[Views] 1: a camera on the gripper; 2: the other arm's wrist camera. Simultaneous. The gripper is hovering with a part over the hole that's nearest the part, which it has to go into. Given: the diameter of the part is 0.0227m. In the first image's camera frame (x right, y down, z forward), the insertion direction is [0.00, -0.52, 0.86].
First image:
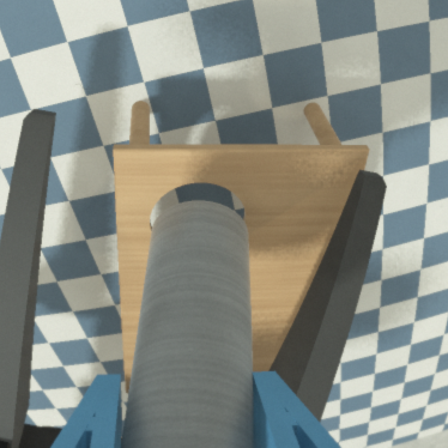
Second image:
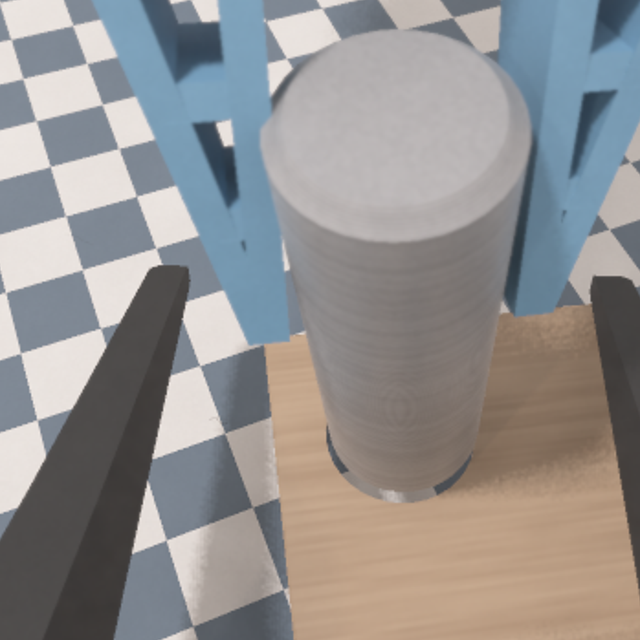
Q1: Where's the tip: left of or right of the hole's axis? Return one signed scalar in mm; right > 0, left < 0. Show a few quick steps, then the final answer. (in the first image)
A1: Tip at (200, 230), hole at (198, 222)
Gap along the axis ≈ 3.1 mm
Pushed straight in, it lands at (199, 222)
Its miss has a component of 1.0 px right
Scale that way ≈ 4.15 px/mm
Offset = 1.0 / 4.15 = 0.2 mm
So: 0.2
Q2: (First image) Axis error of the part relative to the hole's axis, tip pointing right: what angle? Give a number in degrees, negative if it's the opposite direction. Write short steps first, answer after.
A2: Tip at (200, 230)
50 mm back along its center line: (188, 427)
If it were straight, that would be at (219, 416)
The difference has a component of 32.1 px left
At about 5.79 px/mm, that's 32.1 / 5.79 = 5.5 mm
Its tail end leans asin(5.5 / 50) = 6° that way, so its tip points right
So: 6
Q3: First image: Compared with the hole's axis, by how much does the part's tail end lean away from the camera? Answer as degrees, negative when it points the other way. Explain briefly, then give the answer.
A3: Tip at (200, 230)
50 mm back along its center line: (188, 427)
If it were straight, that would be at (219, 416)
The difference has a component of 10.3 px farther from the camera
At about 2.71 px/mm, that's 10.3 / 2.71 = 3.8 mm
Its tail end leans asin(3.8 / 50) = 4° that way, so its tip points closer to the camera
So: 4
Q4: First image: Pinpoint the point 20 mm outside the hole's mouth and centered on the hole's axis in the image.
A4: (204, 281)
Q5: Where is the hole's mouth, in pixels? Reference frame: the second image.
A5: (400, 432)
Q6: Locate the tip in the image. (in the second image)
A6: (403, 423)
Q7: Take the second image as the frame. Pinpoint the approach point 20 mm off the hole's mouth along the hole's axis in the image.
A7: (410, 367)
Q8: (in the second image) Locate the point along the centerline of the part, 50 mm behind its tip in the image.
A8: (398, 251)
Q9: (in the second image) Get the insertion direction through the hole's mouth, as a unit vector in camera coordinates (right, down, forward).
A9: [-0.04, 0.57, 0.82]
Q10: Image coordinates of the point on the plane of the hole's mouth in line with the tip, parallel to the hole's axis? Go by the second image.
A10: (402, 432)
